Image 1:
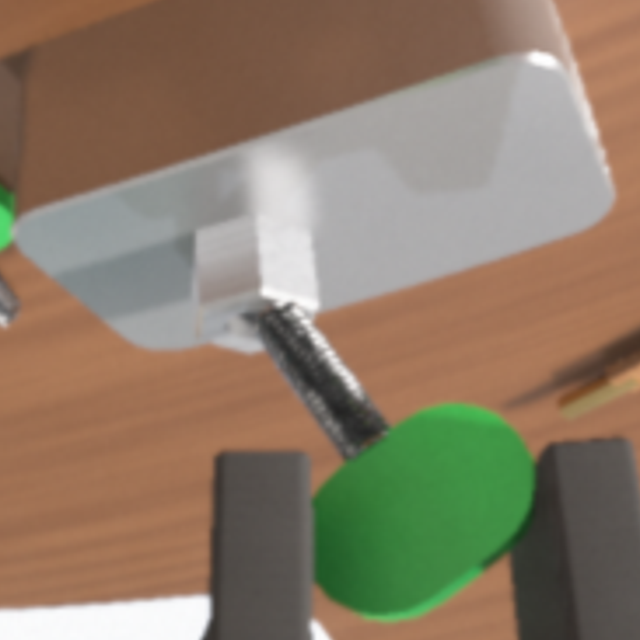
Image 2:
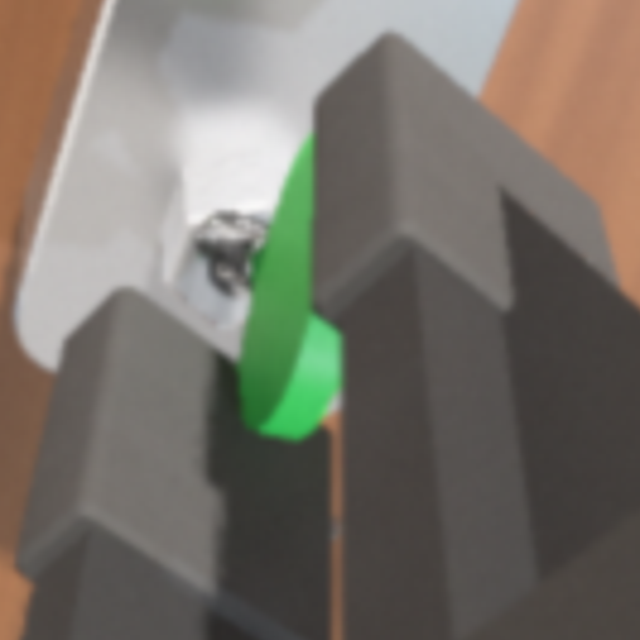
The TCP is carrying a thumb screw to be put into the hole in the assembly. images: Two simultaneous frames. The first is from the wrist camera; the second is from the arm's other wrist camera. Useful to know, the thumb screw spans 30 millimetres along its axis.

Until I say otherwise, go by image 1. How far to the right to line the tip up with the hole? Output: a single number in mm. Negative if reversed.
-1.8
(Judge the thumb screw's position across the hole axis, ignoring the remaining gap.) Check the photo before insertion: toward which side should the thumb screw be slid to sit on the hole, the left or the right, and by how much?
The left, 1.8 mm
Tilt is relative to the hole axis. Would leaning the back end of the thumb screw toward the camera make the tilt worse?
Yes
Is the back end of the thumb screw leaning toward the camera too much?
Yes
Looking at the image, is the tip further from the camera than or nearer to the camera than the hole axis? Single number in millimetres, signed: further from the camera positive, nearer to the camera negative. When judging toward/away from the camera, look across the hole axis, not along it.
-3.1
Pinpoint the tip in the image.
(275, 317)
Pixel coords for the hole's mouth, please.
(256, 325)
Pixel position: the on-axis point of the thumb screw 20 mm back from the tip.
(398, 484)
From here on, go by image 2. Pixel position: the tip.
(226, 239)
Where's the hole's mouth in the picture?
(242, 268)
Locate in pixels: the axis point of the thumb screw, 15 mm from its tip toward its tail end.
(276, 265)
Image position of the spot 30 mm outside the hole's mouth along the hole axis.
(275, 521)
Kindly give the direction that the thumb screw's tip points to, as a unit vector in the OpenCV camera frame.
[-0.28, -0.05, 0.96]
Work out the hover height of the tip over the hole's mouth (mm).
1.1
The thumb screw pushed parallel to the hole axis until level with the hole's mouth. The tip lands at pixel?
(225, 232)
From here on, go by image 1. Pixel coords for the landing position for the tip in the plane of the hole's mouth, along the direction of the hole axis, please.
(274, 307)
